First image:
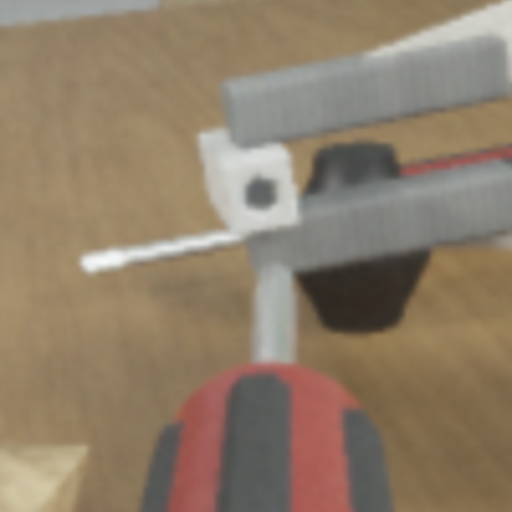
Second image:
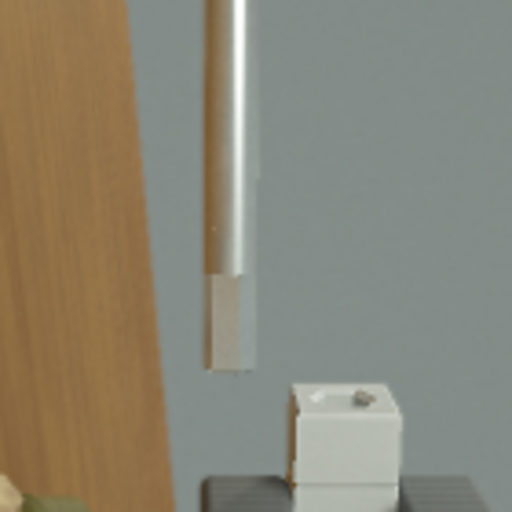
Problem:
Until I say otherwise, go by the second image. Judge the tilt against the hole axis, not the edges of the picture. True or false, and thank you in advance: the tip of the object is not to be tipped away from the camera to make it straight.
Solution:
False

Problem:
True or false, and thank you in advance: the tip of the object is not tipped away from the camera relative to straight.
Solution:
True

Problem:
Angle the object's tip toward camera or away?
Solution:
away

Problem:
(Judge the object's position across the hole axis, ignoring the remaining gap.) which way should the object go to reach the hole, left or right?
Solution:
right

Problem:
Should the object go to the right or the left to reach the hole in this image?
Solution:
The right

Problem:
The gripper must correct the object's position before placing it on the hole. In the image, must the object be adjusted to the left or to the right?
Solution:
To the right
